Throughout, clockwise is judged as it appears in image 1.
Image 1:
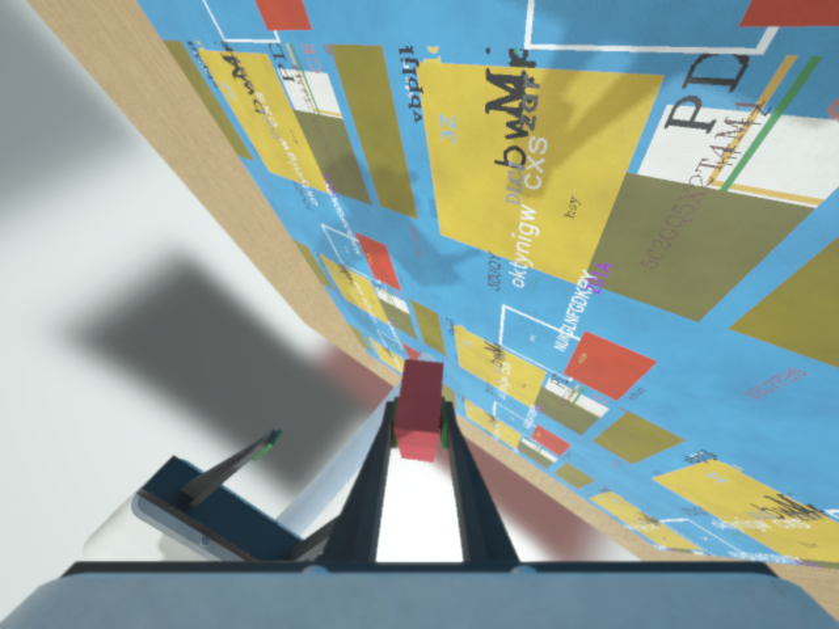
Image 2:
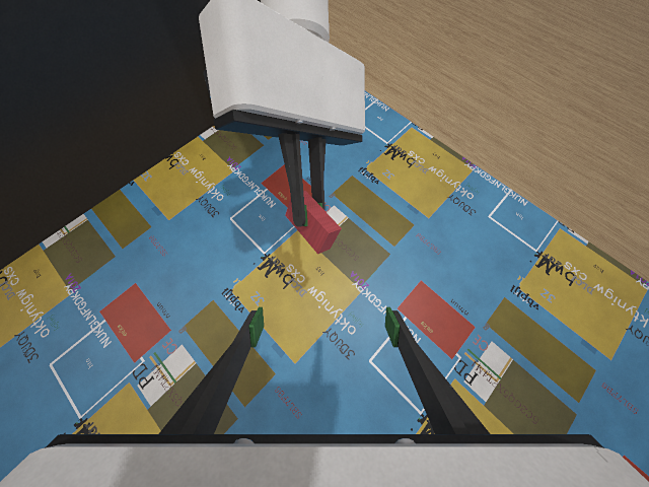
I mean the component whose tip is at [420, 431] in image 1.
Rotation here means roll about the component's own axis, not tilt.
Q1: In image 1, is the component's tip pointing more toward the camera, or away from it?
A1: away

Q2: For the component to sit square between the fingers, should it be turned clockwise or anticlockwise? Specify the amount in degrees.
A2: anticlockwise, 6.4°
